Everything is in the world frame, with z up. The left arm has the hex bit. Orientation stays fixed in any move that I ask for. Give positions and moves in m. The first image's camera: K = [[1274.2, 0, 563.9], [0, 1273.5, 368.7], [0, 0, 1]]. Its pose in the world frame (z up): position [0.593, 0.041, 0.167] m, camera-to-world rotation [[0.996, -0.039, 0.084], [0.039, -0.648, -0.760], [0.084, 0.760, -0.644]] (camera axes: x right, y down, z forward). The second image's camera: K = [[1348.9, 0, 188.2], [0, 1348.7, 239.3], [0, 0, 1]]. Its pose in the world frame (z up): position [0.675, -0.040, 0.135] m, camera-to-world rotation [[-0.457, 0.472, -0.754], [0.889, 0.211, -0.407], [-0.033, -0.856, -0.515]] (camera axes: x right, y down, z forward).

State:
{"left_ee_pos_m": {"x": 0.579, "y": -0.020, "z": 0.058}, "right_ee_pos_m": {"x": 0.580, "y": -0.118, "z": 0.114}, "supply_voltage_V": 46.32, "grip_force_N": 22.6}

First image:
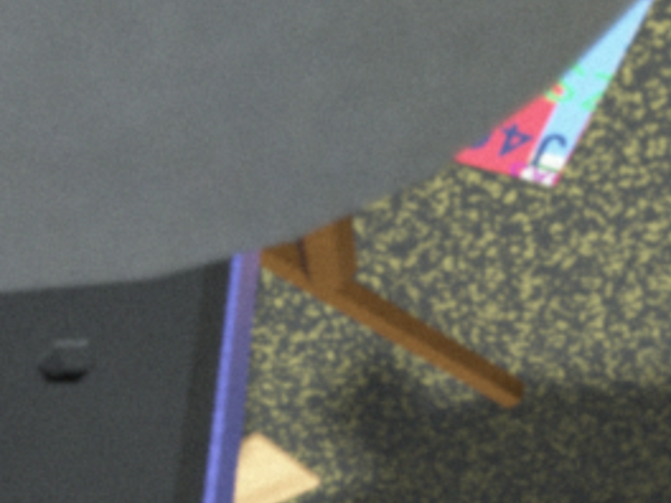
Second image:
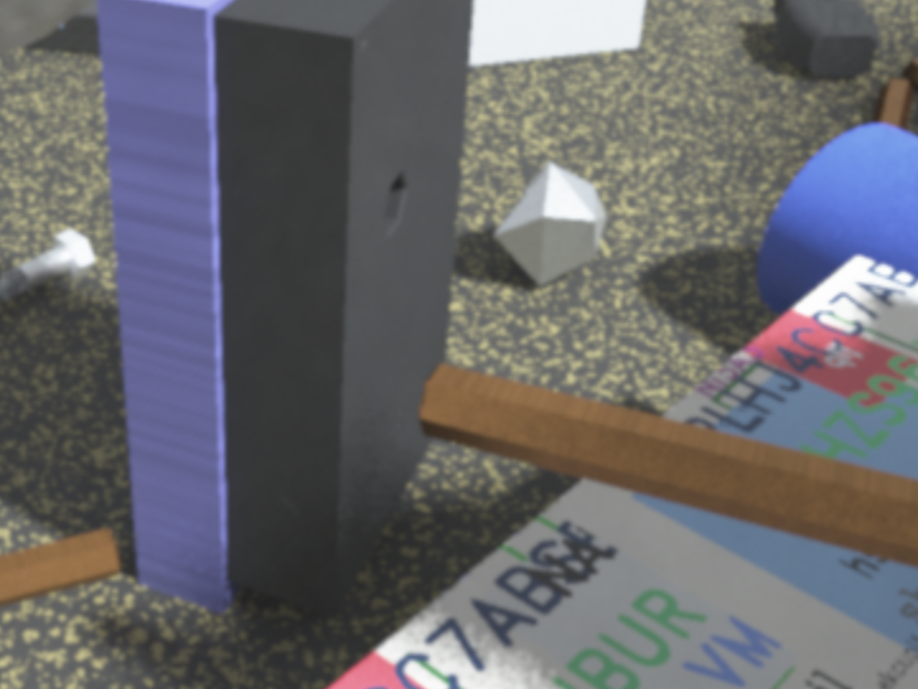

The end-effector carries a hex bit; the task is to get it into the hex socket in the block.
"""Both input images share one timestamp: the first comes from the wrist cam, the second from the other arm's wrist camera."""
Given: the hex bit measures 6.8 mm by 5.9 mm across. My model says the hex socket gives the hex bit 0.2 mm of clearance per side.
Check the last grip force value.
22.6 N
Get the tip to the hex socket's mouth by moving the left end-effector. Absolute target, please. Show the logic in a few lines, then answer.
Now at {"x": 0.579, "y": -0.020, "z": 0.058}
Move by {"x": -0.034, "y": -0.015, "z": -0.001}
x: 0.579 - 0.034 = 0.545
y: -0.020 - 0.015 = -0.035
z: 0.058 - 0.001 = 0.057
Answer: {"x": 0.545, "y": -0.035, "z": 0.057}
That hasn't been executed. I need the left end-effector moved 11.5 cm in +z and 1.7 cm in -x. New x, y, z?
{"x": 0.562, "y": -0.020, "z": 0.173}
